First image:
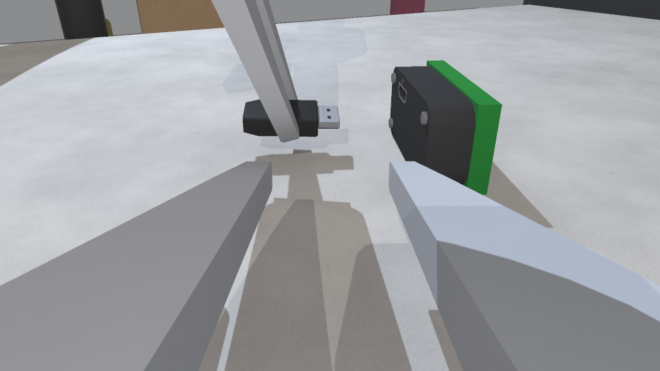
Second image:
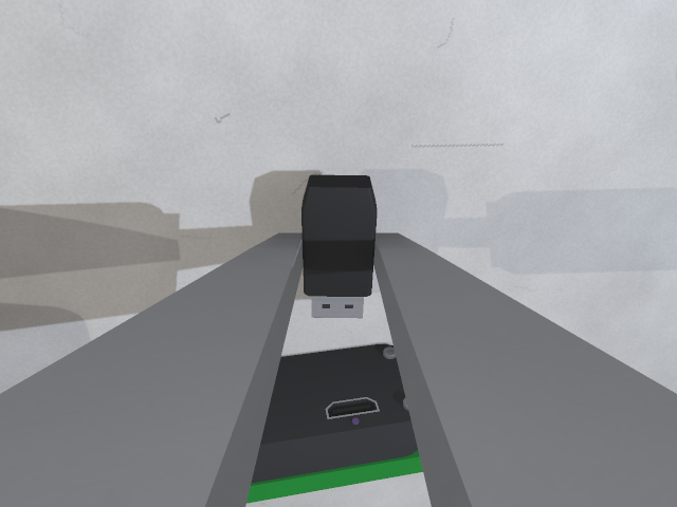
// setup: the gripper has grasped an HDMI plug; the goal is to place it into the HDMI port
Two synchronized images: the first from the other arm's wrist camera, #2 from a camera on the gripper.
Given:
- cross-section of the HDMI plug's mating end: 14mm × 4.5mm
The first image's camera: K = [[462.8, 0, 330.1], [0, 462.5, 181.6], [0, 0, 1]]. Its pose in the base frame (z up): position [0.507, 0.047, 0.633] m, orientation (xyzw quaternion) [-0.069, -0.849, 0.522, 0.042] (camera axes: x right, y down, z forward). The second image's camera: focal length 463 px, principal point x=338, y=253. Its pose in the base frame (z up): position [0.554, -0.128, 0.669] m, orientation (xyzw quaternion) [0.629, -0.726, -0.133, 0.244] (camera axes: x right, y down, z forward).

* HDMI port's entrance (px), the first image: x=402, y=93
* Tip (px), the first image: x=338, y=118
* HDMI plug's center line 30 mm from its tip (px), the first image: x=268, y=117
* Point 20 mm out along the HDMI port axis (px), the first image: x=355, y=94
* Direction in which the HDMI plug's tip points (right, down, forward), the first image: [1.00, 0.01, 0.07]
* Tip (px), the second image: x=337, y=313
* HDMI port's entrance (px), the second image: x=351, y=407
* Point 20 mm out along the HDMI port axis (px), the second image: x=352, y=356
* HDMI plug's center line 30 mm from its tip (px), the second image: x=339, y=218
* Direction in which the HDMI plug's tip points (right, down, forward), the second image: [-0.02, 0.84, 0.54]
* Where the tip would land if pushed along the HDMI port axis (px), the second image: x=337, y=383
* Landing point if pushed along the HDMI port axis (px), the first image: x=401, y=116
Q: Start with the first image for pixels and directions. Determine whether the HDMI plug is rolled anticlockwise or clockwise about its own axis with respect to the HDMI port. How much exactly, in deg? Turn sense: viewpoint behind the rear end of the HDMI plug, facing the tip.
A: Clockwise, 11°
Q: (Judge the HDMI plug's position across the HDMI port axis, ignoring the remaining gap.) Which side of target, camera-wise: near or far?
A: Far.
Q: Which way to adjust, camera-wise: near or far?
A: Near.
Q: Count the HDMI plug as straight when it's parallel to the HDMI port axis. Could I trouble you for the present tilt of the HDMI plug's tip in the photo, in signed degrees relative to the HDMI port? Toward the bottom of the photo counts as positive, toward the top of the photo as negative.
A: +2°
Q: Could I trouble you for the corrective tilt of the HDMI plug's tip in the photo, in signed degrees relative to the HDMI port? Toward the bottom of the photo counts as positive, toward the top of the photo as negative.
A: -2°
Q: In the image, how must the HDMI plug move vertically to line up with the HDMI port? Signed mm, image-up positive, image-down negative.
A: +10.0 mm
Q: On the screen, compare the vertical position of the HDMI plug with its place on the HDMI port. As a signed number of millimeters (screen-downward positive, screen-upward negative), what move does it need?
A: -10.0 mm
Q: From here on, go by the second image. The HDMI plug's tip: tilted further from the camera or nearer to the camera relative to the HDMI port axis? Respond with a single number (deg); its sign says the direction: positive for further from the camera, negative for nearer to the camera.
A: 2
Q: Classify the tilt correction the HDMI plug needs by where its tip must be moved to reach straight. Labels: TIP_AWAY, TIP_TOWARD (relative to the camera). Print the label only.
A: TIP_TOWARD
